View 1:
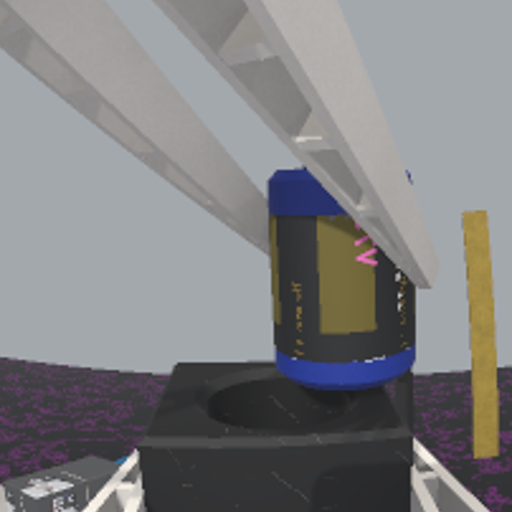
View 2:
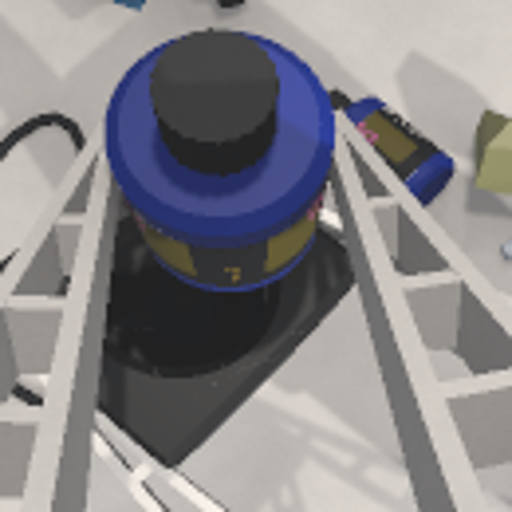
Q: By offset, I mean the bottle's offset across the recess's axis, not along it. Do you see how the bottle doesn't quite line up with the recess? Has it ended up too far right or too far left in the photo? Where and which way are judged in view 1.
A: It's ended up too far right.

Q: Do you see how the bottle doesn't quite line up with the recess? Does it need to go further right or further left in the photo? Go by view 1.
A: It needs to go further left.

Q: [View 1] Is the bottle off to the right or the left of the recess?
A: It's off to the right.

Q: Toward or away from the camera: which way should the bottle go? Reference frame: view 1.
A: Toward the camera

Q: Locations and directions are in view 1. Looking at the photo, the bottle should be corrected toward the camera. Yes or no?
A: Yes
